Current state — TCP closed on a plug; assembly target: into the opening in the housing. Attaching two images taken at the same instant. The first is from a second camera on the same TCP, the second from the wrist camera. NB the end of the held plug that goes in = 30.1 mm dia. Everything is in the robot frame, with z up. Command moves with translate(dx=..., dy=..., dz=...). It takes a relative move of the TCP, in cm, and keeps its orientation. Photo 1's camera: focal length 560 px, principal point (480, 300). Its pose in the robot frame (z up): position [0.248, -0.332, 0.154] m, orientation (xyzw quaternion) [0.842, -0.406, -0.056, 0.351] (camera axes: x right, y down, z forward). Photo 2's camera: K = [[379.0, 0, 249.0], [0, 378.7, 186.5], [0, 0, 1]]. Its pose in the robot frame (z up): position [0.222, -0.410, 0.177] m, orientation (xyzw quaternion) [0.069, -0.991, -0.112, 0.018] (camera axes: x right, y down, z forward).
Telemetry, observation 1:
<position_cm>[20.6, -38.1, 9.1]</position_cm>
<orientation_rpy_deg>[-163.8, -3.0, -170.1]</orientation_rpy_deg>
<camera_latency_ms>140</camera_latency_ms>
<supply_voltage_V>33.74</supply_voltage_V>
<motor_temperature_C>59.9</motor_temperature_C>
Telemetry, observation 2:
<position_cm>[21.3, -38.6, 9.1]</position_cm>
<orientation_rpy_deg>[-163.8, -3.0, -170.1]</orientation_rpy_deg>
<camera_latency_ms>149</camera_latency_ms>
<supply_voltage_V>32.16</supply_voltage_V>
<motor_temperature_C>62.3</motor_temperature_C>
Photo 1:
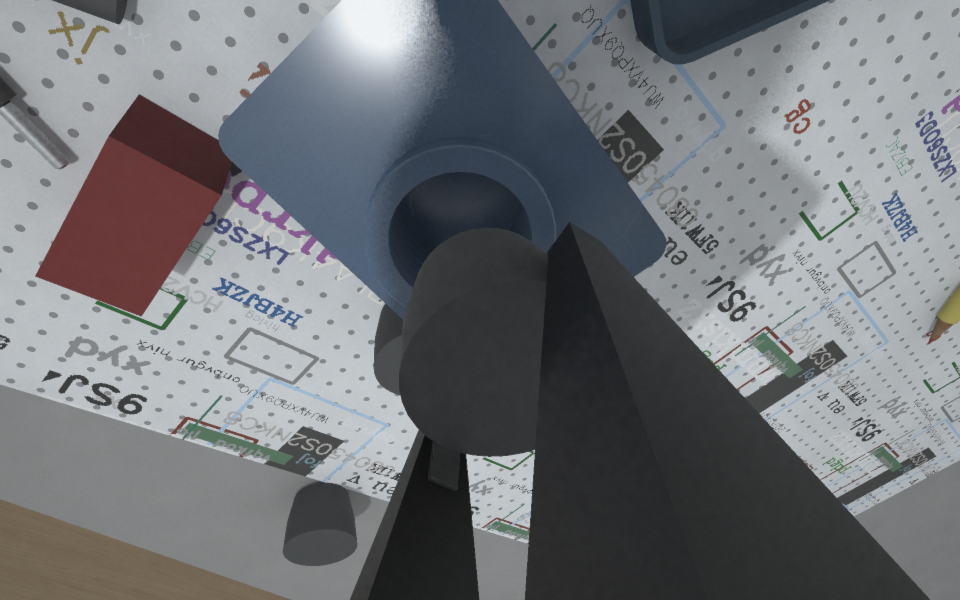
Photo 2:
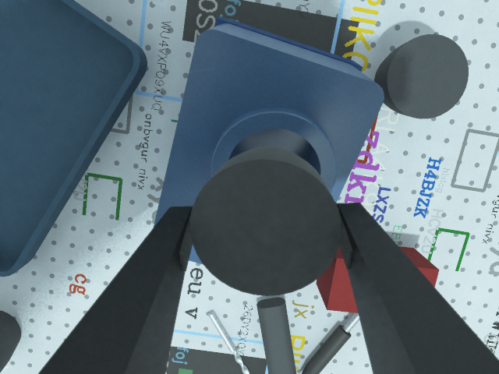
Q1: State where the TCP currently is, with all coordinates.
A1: [21.3, -38.6, 9.1]
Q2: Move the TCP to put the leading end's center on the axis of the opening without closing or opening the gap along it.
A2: translate(dx=-0.2, dy=0.3, dz=-0.1)
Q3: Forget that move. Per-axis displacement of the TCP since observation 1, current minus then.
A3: [0.7, -0.5, 0.0]
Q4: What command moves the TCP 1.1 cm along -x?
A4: translate(dx=-1.1, dy=0.0, dz=0.0)
